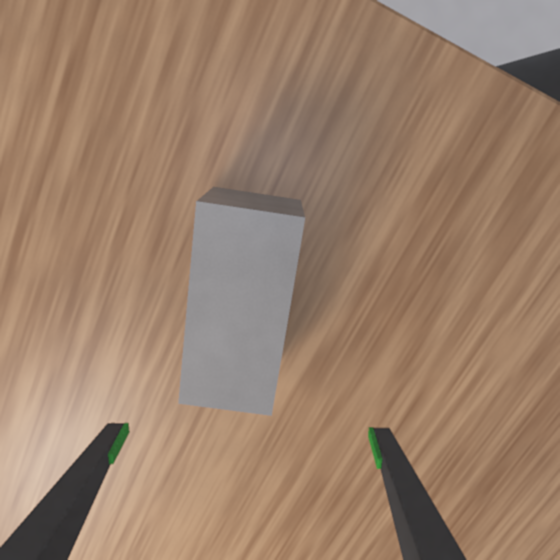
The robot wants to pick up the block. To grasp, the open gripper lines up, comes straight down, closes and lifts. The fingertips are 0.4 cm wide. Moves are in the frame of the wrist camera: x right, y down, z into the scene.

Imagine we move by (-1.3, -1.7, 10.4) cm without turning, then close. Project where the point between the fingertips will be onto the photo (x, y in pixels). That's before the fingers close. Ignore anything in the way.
(238, 341)

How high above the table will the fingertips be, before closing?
1.7 cm

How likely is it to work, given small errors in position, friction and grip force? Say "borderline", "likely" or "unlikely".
likely

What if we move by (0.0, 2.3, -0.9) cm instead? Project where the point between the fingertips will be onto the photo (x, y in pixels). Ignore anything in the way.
(247, 507)

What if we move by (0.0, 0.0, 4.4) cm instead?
(255, 396)
